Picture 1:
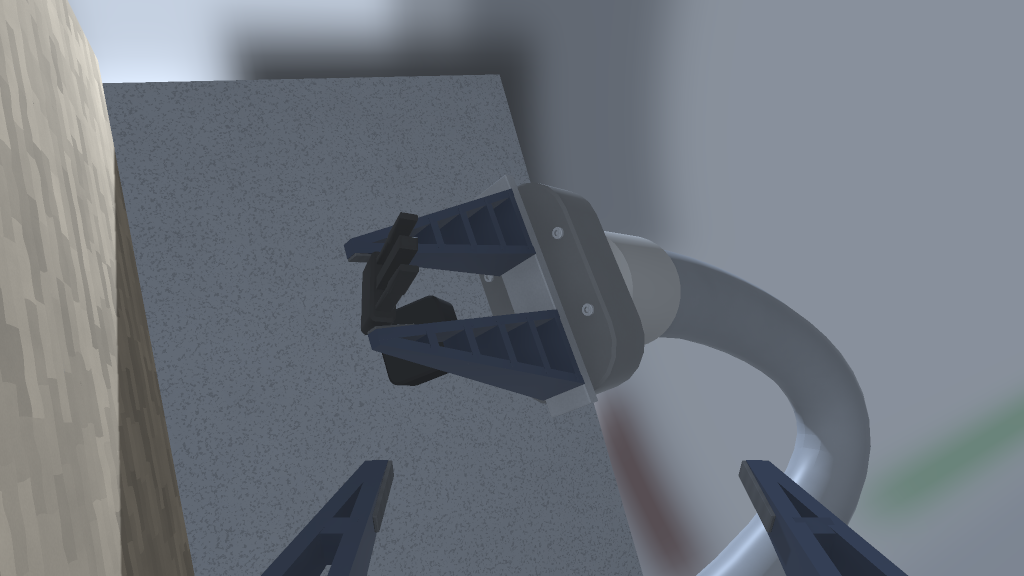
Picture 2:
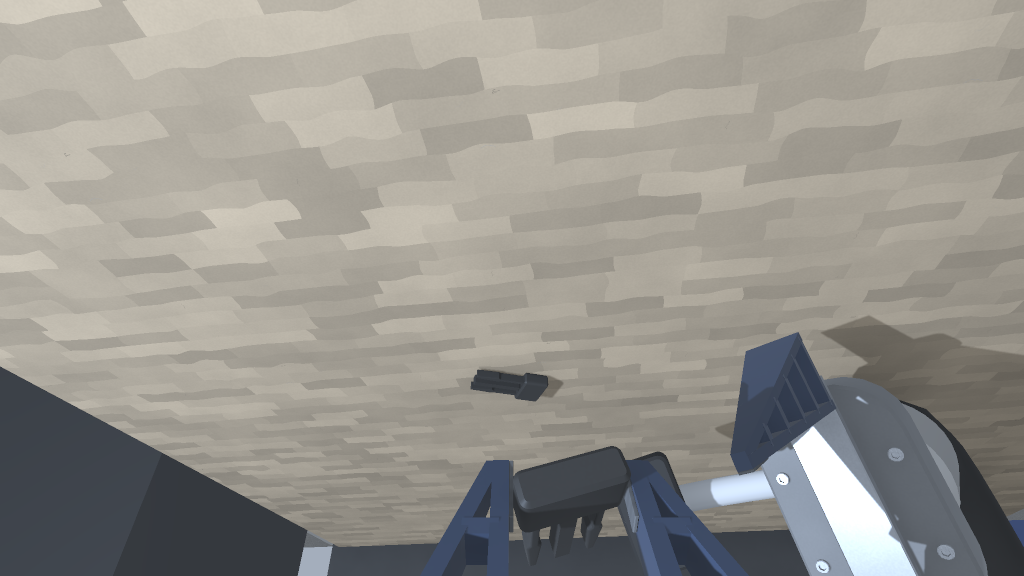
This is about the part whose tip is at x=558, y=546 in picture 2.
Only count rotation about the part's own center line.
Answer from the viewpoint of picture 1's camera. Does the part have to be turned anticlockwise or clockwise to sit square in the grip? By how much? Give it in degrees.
16° anticlockwise
